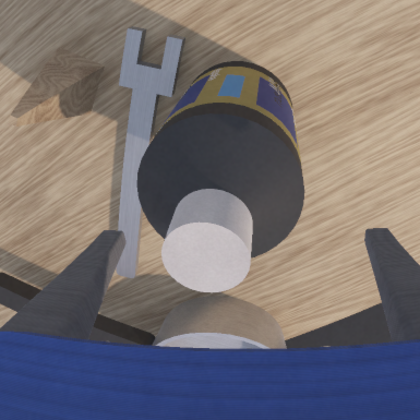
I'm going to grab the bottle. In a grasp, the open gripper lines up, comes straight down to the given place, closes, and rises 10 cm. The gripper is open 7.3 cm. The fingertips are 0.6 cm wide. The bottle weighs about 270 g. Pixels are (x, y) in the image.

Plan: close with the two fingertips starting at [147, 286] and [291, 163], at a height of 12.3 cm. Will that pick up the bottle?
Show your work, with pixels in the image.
Way in: clear.
The fingers overlap it by 1.2 cm from their tips.
Width at the pads: 2.7 cm
Once gripped, the pads press on it head-on.
Weight: about 270 g
Center of mass: [228, 153], 0.1 cm horizontally from the middle of where it's gripped
The pads can hold that.
Answer: Yes.
